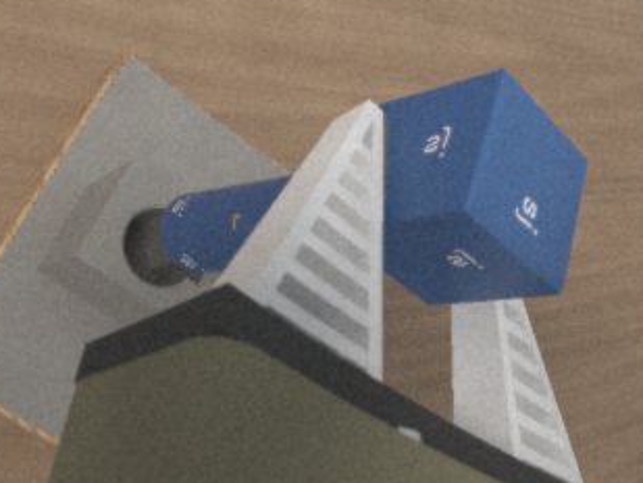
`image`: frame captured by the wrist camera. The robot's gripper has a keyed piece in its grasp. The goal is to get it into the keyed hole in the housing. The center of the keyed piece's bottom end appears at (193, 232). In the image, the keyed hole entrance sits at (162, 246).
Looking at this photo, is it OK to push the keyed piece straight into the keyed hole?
Not yet. Tilt the keyed piece's rear end 7° up in the image and 6° toward the camera, pivoting on its tip. Shift the keyed piece 1.0 mm down in the image and 1.1 mm toward the camera. Then guide it straight in.
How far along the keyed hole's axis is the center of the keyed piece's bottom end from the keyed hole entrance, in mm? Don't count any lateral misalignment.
16.0 mm
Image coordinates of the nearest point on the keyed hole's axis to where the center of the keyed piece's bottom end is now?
(190, 238)
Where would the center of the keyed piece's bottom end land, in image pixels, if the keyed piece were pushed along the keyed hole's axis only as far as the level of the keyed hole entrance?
(165, 241)
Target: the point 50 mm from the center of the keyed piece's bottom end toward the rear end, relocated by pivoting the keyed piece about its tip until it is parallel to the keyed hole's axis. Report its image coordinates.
(317, 190)
